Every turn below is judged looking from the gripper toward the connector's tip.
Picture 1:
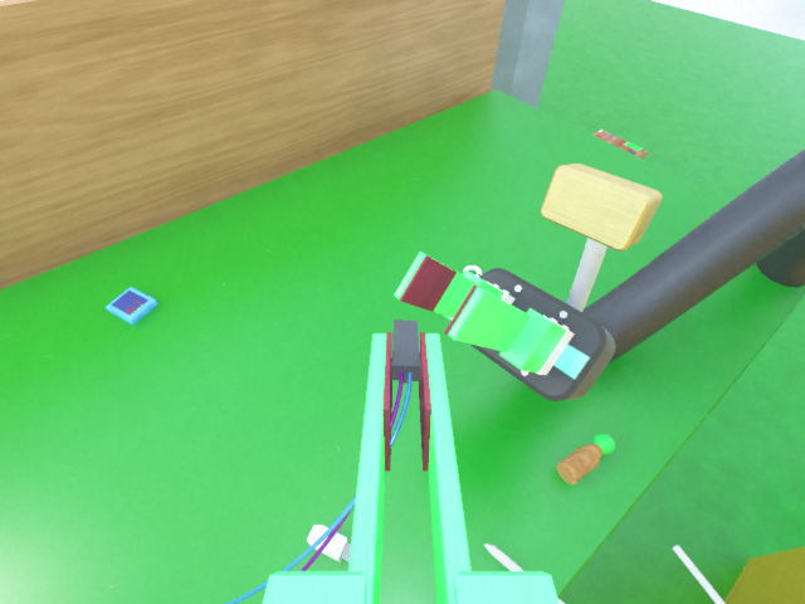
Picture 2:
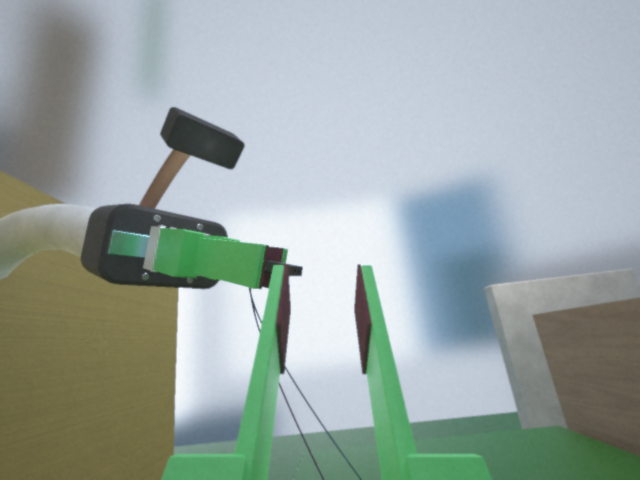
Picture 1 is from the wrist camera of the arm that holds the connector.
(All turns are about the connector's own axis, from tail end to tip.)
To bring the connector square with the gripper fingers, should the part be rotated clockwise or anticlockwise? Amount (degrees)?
Anticlockwise, 3.0 degrees
